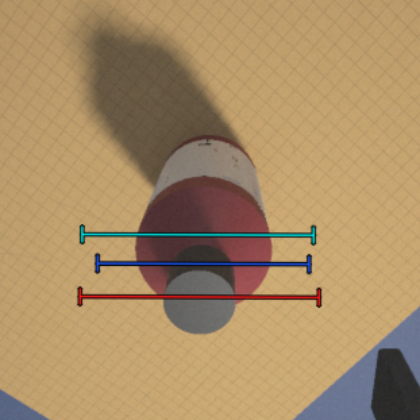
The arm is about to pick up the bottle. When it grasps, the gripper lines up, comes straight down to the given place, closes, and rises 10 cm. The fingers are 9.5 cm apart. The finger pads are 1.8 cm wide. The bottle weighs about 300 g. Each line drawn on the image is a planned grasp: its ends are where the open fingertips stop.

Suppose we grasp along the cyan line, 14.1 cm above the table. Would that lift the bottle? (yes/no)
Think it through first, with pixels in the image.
Open fingertips: [82, 234] and [313, 235]
Way in: clear.
The fingers overlap it by 2.3 cm from their tips.
They meet a corner or a slope.
That's too steep for friction to hold.
Answer: no
